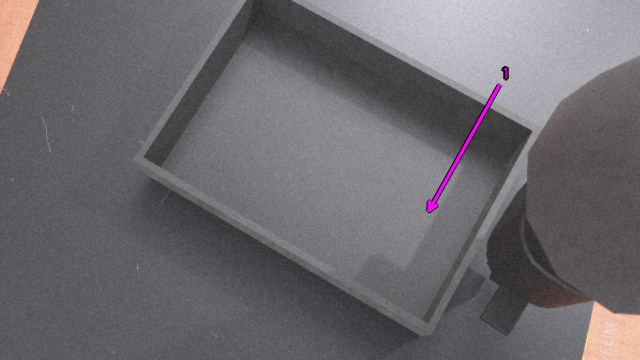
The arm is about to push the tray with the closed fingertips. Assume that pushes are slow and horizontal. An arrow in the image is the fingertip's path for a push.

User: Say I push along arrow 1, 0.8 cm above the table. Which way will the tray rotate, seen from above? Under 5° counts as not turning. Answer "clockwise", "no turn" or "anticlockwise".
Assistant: clockwise
